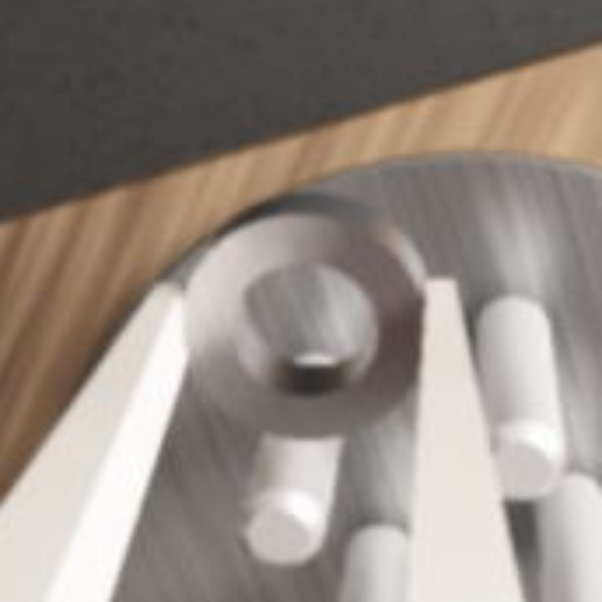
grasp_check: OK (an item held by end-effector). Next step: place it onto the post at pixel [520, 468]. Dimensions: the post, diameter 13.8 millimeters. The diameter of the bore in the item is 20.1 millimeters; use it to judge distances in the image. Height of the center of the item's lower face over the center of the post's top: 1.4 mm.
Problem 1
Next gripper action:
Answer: Shift the item 32.8 mm to the right and 25.5 mm away from the viewer. Then slide it straight on.
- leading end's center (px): (313, 301)
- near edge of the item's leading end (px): (319, 191)
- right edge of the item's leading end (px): (429, 311)
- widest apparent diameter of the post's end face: 64 px
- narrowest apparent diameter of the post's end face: 56 px
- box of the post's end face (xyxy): [489, 440, 552, 496]
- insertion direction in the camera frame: [-0.01, -0.30, 0.96]
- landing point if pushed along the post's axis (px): (314, 297)
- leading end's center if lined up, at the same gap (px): (521, 473)
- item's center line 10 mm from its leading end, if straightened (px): (304, 331)
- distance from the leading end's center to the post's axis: 41.6 mm
